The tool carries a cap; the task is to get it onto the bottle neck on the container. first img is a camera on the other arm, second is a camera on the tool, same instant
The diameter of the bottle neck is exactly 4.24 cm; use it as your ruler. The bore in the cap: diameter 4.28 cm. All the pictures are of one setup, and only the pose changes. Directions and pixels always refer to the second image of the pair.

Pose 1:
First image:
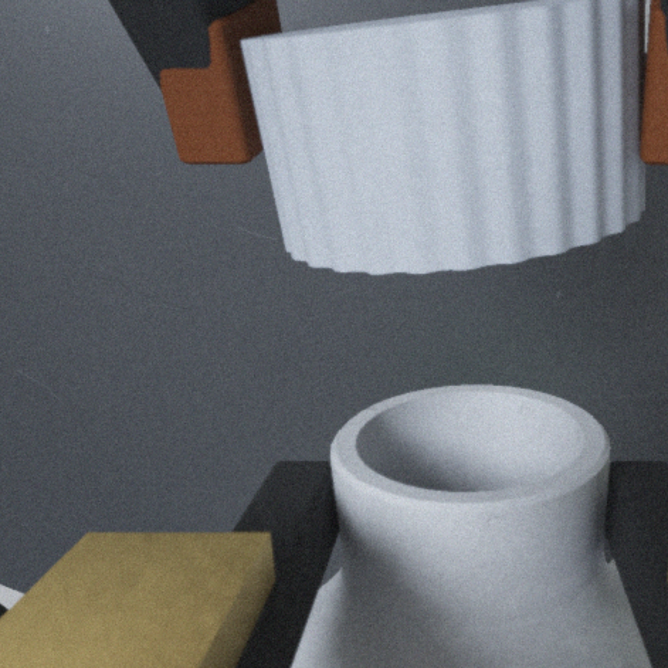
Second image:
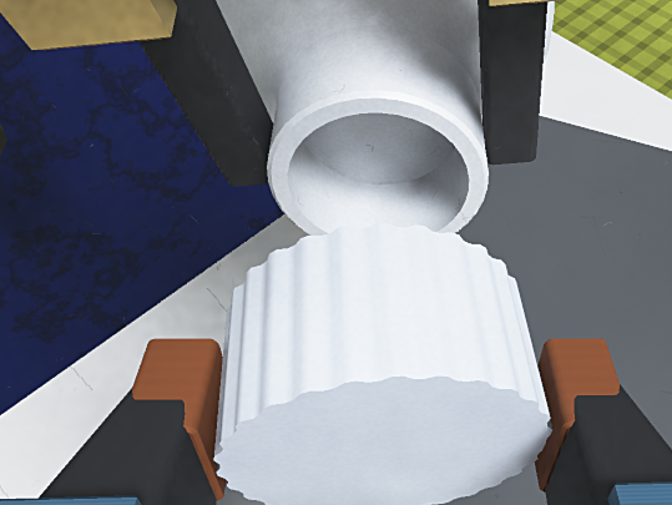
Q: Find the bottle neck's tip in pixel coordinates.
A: (379, 187)

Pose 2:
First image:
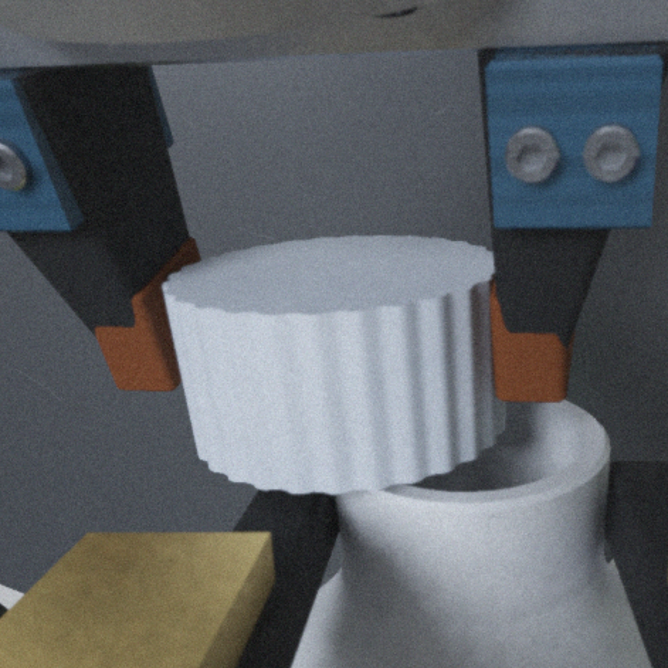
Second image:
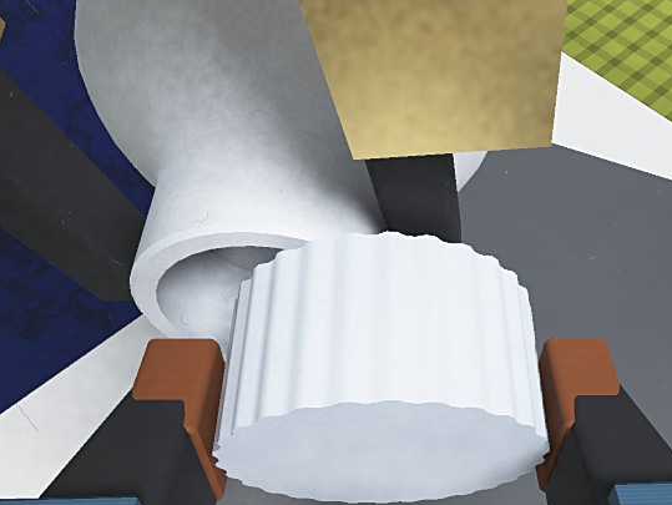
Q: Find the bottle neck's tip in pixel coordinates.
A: (272, 313)
